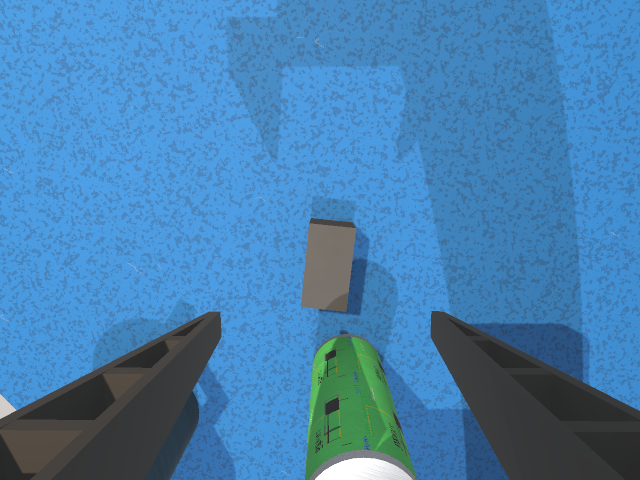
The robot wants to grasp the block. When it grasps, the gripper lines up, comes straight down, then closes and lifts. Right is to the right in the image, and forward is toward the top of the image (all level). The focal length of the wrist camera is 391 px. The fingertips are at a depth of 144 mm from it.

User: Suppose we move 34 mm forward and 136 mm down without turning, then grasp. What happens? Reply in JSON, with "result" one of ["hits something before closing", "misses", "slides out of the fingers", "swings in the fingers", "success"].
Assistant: {"result": "misses"}

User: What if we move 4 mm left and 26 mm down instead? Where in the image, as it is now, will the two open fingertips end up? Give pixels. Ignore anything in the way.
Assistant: (228, 301) and (406, 301)

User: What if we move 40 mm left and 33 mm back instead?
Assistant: (121, 406) and (322, 407)
